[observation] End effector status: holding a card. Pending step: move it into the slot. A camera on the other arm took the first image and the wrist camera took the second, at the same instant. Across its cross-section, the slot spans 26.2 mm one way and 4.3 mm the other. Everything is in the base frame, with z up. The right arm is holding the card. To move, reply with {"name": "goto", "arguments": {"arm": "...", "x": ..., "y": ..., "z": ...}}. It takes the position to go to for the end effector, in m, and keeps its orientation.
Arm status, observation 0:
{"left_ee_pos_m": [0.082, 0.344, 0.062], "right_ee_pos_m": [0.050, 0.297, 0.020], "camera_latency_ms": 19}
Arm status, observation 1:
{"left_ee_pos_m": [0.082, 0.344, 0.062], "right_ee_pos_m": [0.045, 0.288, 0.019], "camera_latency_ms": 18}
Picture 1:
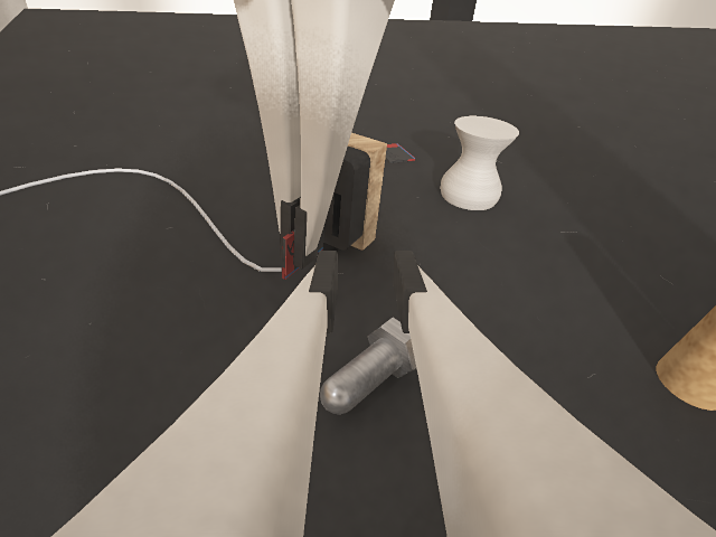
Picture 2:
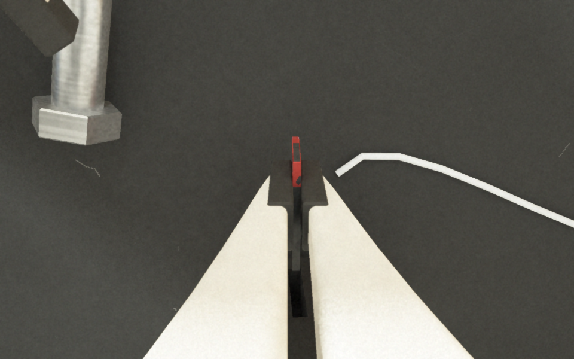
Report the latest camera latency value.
18 ms
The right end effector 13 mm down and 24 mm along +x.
{"name": "goto", "arguments": {"arm": "right", "x": 0.069, "y": 0.288, "z": 0.006}}
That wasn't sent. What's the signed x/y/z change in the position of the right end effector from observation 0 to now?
[-0.005, -0.009, -0.001]
